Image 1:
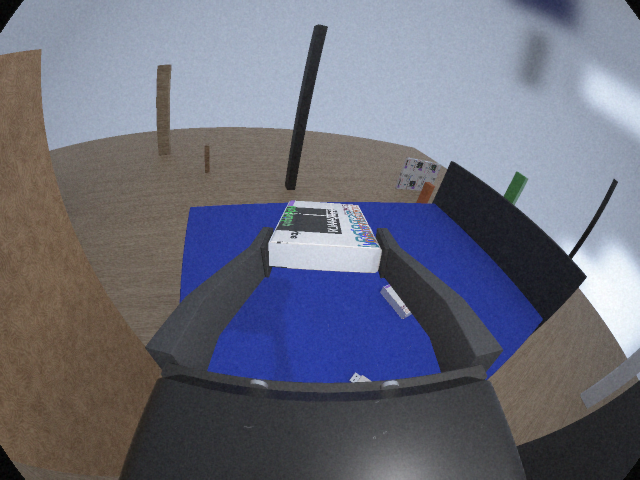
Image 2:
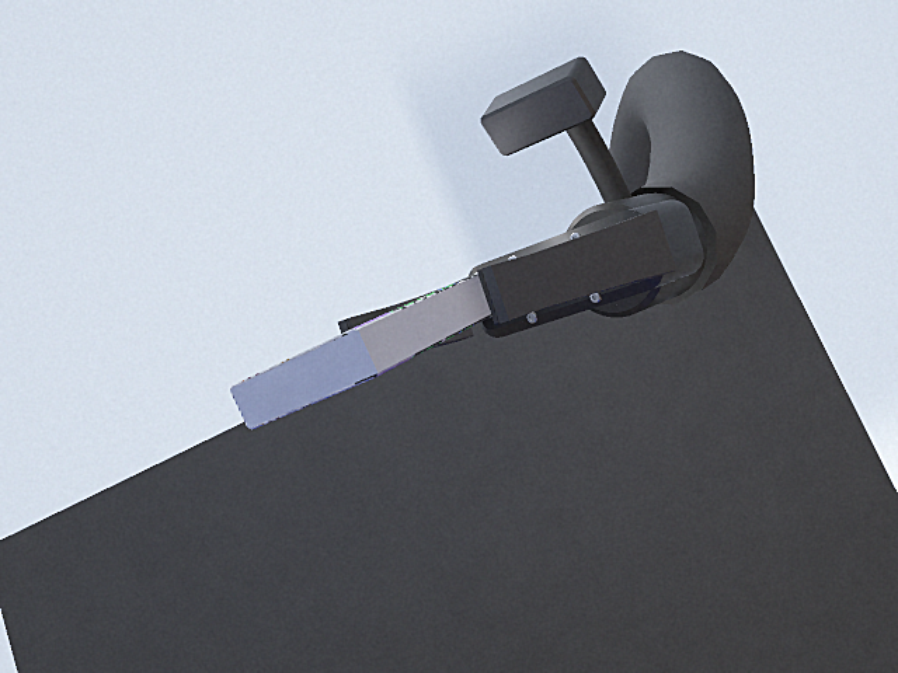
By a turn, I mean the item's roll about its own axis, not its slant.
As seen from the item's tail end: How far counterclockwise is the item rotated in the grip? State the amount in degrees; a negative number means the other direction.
-4

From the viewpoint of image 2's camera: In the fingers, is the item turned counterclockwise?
Yes
